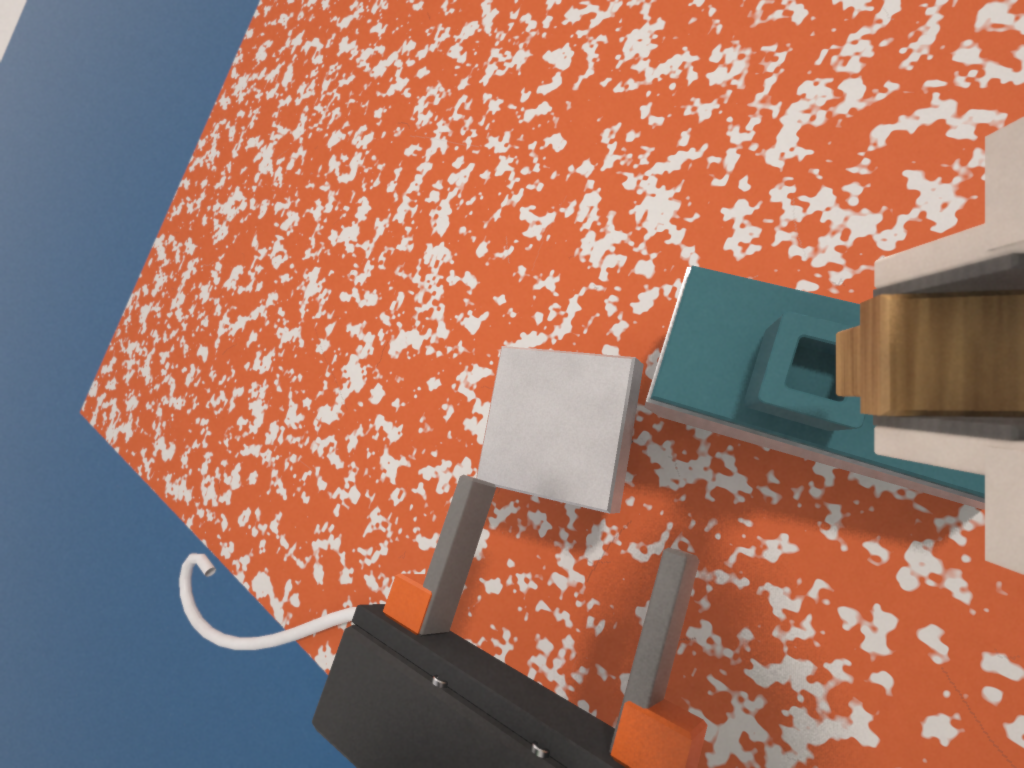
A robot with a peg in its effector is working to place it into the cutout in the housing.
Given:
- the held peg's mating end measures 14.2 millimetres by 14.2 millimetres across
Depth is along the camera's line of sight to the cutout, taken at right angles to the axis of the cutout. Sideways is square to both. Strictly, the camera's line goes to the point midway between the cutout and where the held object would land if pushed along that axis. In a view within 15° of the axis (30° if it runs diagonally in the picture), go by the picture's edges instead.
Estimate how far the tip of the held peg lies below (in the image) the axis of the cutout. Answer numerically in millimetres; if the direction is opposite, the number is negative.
3
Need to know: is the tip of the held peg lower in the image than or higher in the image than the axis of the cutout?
lower
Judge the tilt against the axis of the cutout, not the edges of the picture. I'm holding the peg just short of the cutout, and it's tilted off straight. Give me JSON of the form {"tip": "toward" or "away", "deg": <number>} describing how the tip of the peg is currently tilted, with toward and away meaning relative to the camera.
{"tip": "away", "deg": 4}
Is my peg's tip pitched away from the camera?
Yes.
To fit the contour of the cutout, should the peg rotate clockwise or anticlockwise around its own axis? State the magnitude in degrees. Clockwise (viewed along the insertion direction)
clockwise, 17°
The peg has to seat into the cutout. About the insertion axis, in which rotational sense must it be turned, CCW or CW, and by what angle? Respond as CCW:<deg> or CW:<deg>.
CW:17
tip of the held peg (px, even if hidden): (871, 363)
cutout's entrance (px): (822, 368)
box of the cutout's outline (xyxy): [785, 335, 859, 402]
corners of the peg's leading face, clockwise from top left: (838, 335), (905, 333), (905, 393), (838, 392)
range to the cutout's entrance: 16.8 cm
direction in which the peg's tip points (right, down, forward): [0.26, 0.01, 0.97]
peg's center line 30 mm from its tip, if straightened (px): (950, 336)
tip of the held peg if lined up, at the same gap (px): (868, 349)
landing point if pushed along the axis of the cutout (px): (824, 380)
